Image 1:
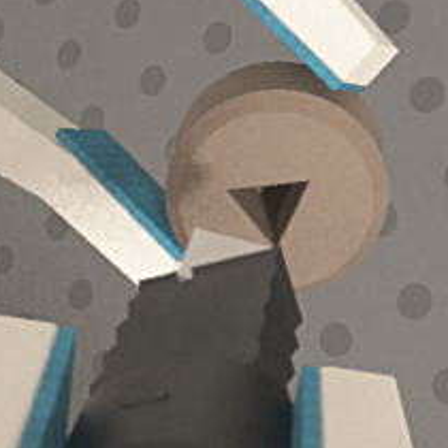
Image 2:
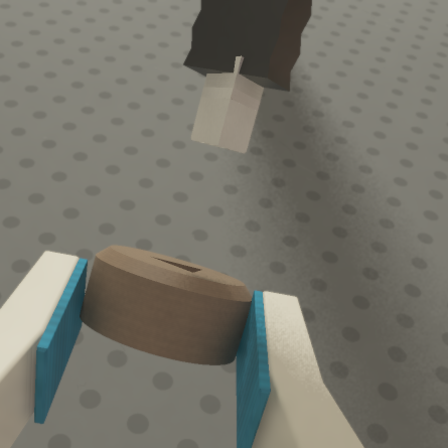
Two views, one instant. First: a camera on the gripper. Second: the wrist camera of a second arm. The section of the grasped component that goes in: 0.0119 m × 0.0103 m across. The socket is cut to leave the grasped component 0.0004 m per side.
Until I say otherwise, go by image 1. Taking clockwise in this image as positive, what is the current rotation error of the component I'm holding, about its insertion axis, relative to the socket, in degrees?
+21°
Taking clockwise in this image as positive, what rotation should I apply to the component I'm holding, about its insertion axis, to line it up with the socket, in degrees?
-21°
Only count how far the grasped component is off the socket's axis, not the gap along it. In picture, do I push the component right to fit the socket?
Yes
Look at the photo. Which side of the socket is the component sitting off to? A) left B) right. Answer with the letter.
A
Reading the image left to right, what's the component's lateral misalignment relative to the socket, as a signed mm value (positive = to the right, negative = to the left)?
-5.0 mm
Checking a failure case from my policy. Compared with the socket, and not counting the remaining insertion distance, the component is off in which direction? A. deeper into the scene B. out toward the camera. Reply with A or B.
B
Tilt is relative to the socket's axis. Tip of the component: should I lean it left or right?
Left.
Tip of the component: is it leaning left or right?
Right.
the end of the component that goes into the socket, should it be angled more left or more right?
left
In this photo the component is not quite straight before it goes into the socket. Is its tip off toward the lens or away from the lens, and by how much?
Away from the lens, 5°
